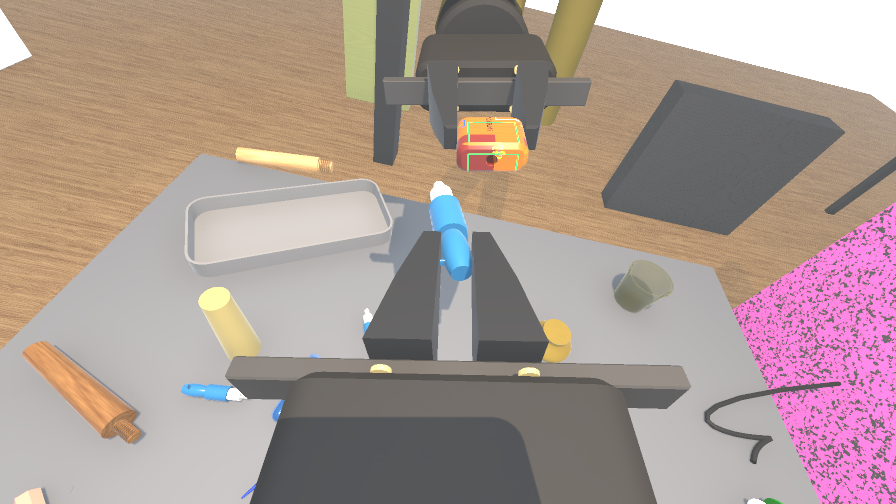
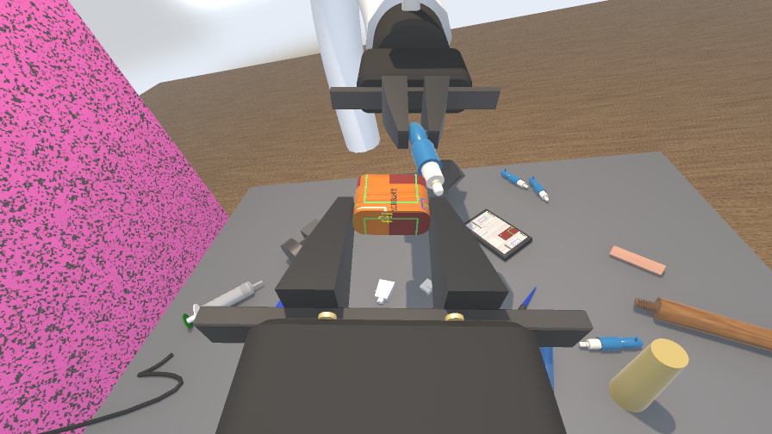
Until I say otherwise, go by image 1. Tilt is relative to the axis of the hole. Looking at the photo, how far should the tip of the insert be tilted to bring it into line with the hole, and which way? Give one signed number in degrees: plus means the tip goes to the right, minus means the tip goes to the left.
11°

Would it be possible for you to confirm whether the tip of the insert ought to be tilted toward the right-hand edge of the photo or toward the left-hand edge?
It ought to be tilted toward the right-hand edge.

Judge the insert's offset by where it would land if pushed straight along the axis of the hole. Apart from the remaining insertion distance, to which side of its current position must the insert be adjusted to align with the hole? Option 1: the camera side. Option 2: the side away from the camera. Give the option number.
1

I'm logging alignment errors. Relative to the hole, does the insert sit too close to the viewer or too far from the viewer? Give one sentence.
It sits too far from the viewer.

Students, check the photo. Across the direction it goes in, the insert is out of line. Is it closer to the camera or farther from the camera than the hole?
Farther

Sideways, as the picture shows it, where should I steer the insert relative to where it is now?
Further right

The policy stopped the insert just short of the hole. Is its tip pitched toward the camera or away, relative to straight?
Its tip is pitched away from the camera.

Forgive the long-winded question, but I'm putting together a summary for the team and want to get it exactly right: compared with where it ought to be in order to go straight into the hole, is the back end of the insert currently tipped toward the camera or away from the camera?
Toward

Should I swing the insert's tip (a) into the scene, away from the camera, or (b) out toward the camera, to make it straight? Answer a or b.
b
